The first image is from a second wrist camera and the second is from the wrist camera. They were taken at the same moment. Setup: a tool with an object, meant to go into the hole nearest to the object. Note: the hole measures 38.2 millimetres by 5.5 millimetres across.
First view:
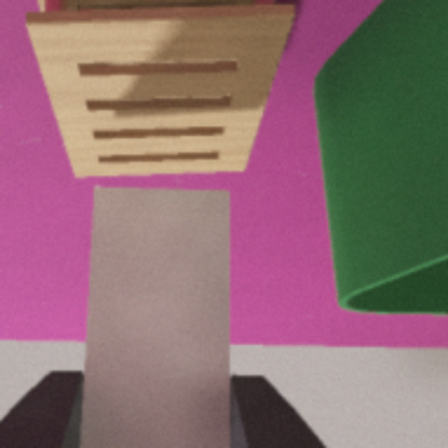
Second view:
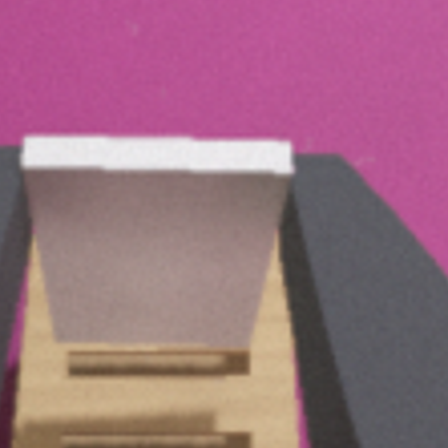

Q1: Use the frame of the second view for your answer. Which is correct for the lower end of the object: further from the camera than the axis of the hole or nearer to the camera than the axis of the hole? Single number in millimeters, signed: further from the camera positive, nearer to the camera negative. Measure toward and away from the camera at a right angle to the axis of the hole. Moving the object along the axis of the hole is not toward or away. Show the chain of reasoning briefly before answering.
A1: The second view: tip at (152, 333), hole at (157, 363)
The first view: tip at (161, 191), hole at (159, 132)
Let g be the gap along the axis, d the offset away from the second view's camera, and s the offset to the right in the second view
s ≈ 0.0 mm
In the second view it looks 5.6 mm out along the axis: 0.31 g + 0.95 d = 5.6
In the first view it looks 16.2 mm out along the axis: 0.88 g + 0.46 d + 0.08 s = 16.2
Solving: g = 18.5 mm, d = -0.1 mm
=> -0.1
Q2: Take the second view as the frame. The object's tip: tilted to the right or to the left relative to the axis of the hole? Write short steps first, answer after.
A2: Tip at (152, 333)
50 mm back along its center line: (155, 220)
If it were straight, that would be at (134, 222)
The difference has a component of 21.5 px to the right
At about 6.42 px/mm, that's 21.5 / 6.42 = 3.3 mm
Its tail end leans asin(3.3 / 50) = 4° that way, so its tip points to the left
=> left
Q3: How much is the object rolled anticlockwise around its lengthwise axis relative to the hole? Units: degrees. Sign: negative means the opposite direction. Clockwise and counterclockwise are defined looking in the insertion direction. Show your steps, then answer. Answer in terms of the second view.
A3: Across its tip, its midline runs from (55, 330) to (249, 335)
Matched to the hole, that would run from (55, 331) to (249, 334)
So it's rolled about 0°
=> 0
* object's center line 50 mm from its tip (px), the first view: (157, 370)
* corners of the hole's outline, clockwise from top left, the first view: (92, 130), (226, 125), (224, 135), (94, 139)
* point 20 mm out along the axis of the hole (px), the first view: (162, 197)
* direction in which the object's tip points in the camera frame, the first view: [0.02, -0.97, 0.24]
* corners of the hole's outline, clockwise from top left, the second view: (67, 350), (249, 349), (250, 376), (65, 377)
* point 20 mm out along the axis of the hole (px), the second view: (152, 329)
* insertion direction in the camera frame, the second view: [0.04, 0.61, 0.79]
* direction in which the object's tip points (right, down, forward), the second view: [-0.03, 0.61, 0.79]
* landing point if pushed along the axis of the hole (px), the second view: (157, 363)
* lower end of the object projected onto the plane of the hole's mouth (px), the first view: (159, 132)
